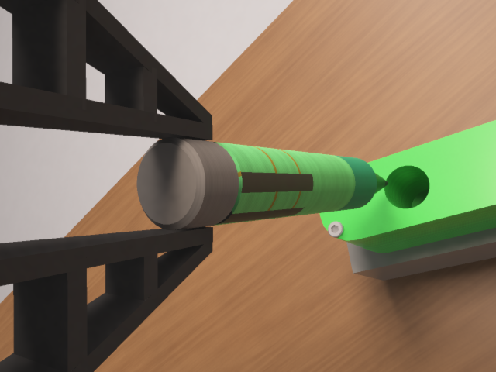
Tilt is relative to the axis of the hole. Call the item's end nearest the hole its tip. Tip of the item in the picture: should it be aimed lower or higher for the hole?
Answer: lower
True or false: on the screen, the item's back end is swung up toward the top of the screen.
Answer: False
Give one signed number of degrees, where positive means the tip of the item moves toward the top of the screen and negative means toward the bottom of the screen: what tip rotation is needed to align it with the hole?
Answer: -14
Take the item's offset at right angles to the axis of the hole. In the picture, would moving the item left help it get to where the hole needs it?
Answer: No
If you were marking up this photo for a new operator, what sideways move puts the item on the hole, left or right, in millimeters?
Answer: Right, 5 mm
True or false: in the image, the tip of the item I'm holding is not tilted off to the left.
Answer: True
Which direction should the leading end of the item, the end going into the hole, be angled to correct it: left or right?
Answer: left
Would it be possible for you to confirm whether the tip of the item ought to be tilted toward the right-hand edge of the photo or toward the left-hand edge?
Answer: It ought to be tilted toward the left-hand edge.
